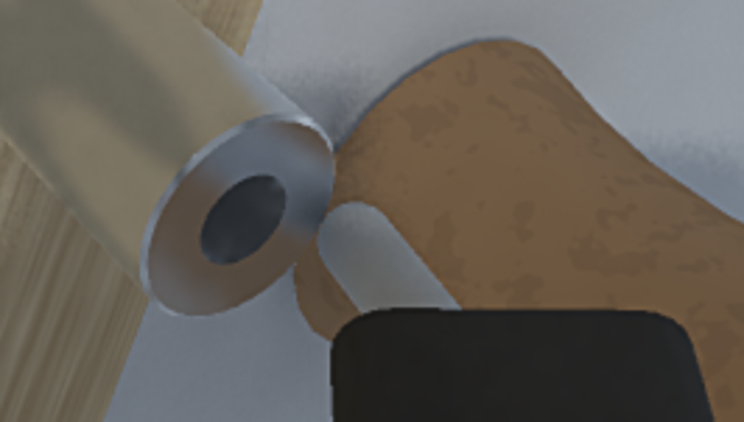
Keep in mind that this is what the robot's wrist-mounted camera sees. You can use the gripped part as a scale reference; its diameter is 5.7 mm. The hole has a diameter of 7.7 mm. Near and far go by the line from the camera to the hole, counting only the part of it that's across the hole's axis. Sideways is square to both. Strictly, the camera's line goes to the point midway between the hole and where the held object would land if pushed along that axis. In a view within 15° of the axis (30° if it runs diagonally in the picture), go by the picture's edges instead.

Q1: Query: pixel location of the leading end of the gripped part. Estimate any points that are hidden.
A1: (337, 218)

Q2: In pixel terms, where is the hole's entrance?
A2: (243, 220)

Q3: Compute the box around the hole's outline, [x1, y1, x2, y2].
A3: [200, 174, 285, 264]

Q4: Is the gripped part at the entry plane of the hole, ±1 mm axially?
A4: Yes

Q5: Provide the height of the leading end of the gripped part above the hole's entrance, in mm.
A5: 0.2 mm

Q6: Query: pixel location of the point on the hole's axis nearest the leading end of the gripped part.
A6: (245, 221)

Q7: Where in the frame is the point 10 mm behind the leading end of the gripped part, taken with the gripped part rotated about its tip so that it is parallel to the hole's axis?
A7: (424, 297)

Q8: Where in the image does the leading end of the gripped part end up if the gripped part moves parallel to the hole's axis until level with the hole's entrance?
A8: (335, 217)

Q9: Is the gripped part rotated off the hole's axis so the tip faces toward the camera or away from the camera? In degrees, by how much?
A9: Away, 7°

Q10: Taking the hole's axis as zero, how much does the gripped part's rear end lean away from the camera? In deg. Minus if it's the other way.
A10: -7

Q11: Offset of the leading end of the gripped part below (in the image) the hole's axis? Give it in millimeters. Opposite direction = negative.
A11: -4.8

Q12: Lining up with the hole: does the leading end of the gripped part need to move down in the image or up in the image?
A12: Down

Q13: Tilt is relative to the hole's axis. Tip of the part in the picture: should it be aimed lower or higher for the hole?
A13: lower

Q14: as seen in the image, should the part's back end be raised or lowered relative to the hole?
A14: it should be raised.

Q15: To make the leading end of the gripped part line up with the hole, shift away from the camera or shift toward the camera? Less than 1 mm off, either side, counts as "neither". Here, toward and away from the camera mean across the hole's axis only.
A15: Toward

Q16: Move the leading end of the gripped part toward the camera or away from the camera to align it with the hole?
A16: Toward
